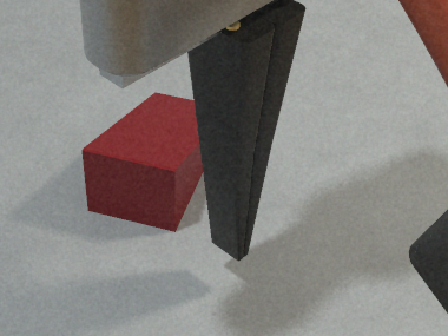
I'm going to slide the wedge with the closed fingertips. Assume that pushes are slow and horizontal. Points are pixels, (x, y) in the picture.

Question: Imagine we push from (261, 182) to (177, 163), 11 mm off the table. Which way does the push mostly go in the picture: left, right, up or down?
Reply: left

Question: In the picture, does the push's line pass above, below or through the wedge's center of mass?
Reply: Through it

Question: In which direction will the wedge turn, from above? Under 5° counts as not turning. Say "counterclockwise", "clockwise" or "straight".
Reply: straight
